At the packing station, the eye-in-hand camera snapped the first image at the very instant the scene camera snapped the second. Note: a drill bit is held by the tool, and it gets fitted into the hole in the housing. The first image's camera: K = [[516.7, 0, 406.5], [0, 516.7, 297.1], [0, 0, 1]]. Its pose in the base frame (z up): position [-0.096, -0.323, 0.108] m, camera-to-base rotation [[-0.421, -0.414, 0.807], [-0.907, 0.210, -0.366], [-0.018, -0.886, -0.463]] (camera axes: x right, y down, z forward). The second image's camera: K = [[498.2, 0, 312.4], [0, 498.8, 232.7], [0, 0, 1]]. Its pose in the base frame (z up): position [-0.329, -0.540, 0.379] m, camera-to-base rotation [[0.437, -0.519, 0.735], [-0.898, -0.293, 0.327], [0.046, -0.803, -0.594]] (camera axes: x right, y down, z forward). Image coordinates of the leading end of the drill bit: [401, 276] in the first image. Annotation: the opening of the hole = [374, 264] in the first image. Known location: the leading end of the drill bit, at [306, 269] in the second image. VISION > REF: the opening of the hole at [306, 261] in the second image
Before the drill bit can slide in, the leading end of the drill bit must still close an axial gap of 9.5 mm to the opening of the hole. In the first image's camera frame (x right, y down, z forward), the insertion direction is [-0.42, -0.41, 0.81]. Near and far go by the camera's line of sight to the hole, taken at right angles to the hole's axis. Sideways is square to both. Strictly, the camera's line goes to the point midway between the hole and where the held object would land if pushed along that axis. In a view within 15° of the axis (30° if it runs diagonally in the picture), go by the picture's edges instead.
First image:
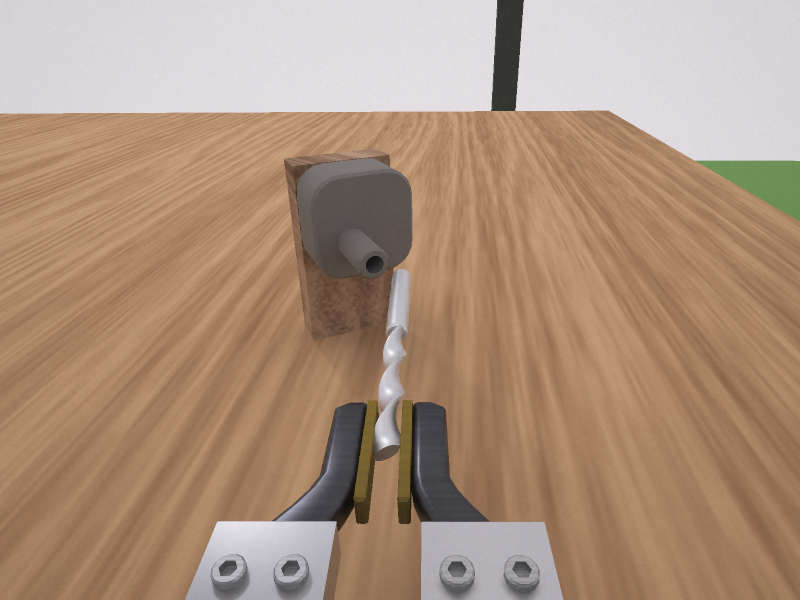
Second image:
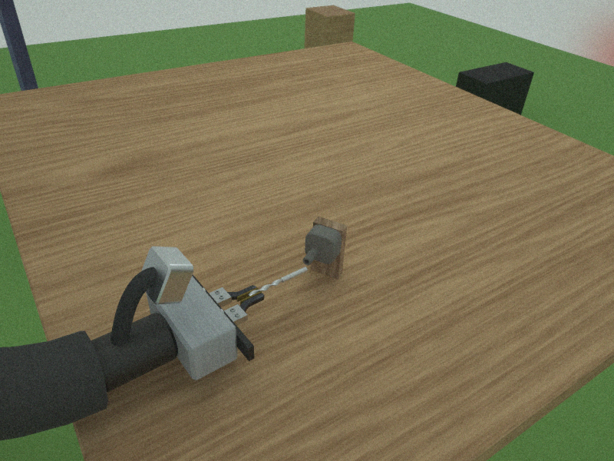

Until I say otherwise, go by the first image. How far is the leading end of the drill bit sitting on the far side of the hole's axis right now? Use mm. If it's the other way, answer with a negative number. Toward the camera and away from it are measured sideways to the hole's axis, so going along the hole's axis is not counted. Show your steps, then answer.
The first image: leading end at [401, 276], hole at [374, 264]
The second image: leading end at [306, 269], hole at [306, 261]
Let g be the gap along the axis, d the offset away from the first image's camera, and s the offset downward in the first image
s ≈ -2.9 mm
In the first image it looks 7.9 mm out along the axis: 0.52 g + 0.86 d + 0.02 s = 7.9
In the second image it looks 4.4 mm across the axis (right is positive): 0.91 d - 0.4 s = 4.4
Solving: g = 9.4 mm, d = 3.6 mm
Final answer: 3.6

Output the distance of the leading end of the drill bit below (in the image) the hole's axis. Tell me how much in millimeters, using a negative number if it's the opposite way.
-2.9

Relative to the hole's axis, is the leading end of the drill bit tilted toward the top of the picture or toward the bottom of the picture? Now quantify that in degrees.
up, 20°

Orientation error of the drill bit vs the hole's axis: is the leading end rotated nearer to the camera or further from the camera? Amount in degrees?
further, 18°
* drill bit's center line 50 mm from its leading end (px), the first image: [392, 382]
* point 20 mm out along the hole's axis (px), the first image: [402, 291]
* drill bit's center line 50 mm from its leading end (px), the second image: [265, 287]
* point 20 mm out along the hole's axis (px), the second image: [297, 272]
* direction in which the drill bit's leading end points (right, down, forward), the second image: [0.79, -0.33, 0.51]
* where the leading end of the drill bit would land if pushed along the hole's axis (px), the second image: [310, 263]
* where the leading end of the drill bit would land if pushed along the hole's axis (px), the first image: [388, 264]

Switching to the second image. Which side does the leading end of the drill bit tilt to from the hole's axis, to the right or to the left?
right

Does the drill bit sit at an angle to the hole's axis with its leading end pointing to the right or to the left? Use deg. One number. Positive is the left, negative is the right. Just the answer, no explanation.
-24
